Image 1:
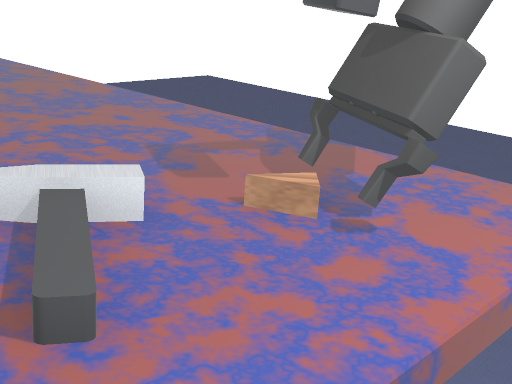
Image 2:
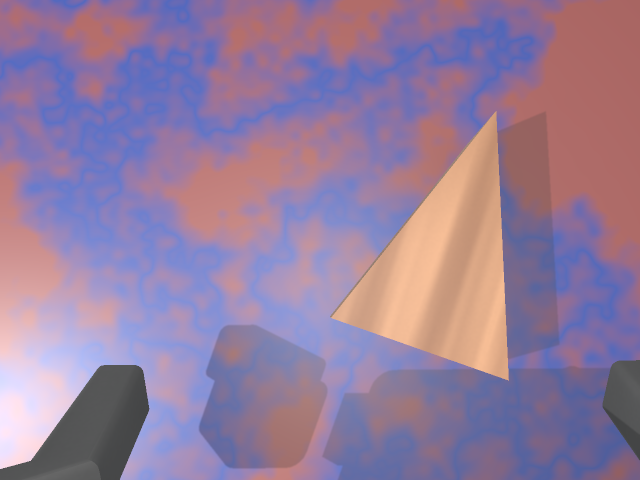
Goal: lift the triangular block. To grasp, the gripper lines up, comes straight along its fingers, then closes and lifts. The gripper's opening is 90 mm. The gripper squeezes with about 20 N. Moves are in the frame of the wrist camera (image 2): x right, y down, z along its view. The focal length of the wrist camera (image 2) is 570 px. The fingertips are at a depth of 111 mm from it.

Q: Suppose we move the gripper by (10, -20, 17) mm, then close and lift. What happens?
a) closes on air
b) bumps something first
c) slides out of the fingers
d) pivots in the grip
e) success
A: e

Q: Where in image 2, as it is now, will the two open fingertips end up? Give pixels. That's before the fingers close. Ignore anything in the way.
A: (211, 280) and (609, 276)
